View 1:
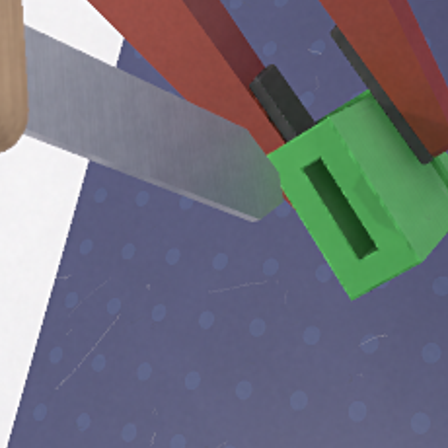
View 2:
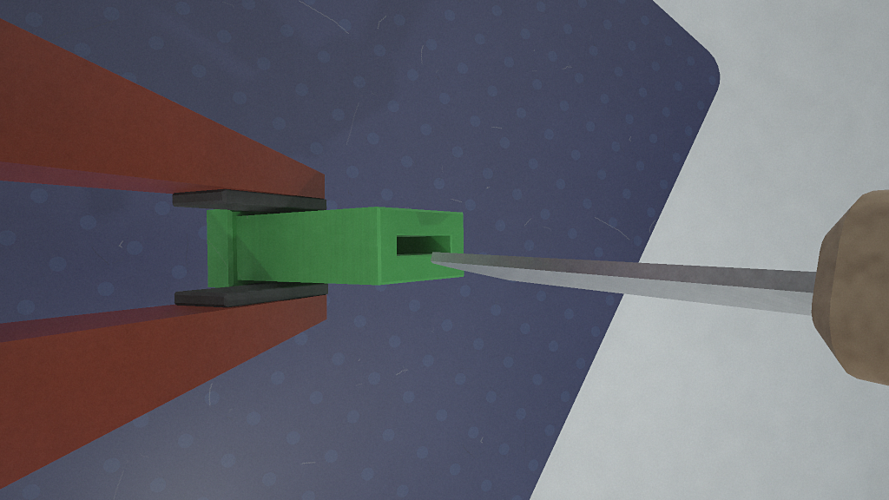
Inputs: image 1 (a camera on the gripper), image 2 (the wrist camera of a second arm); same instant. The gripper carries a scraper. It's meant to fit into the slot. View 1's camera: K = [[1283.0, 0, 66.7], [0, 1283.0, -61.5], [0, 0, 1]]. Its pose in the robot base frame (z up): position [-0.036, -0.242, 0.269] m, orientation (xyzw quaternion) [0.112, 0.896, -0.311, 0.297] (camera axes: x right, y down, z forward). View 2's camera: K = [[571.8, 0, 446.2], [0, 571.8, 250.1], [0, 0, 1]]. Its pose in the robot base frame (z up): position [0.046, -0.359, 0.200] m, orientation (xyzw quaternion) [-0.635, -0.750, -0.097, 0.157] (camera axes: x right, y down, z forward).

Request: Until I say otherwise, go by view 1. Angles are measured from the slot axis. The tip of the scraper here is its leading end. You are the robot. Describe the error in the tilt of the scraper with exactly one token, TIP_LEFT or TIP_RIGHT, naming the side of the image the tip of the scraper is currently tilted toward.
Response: TIP_RIGHT
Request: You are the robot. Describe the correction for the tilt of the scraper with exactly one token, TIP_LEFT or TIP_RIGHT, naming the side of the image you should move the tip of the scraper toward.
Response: TIP_LEFT
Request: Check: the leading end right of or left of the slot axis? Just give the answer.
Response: left
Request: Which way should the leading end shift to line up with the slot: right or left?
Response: right
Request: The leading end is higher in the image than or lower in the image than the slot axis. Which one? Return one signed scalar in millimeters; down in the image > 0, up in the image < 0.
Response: -4.2
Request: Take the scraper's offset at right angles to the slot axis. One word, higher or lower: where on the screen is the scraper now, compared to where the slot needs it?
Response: higher
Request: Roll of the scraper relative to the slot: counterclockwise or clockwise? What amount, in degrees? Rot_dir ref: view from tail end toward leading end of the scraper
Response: clockwise, 14 deg
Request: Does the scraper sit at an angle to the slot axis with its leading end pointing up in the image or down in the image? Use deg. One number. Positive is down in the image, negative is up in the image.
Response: 21
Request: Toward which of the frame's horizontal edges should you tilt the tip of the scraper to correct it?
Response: Toward the top edge
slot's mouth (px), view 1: (339, 209)
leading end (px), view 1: (279, 187)
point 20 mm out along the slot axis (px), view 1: (301, 238)
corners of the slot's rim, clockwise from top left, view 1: (302, 169), (320, 158), (378, 250), (359, 260)
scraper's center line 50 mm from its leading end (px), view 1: (55, 91)
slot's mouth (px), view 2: (426, 245)
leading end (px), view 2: (445, 264)
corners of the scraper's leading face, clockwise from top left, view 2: (433, 259), (457, 265), (456, 269), (432, 263)
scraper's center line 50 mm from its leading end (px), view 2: (753, 291)
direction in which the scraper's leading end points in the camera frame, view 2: [-0.47, -0.02, 0.88]
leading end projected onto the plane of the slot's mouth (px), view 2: (400, 263)
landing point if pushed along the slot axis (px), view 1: (297, 177)
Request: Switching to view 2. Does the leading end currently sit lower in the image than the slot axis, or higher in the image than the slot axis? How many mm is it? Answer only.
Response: lower, 3.1 mm
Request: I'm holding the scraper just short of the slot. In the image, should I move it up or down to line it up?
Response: up
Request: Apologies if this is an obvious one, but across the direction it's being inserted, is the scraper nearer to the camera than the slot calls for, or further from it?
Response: nearer
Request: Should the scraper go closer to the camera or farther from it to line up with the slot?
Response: Farther
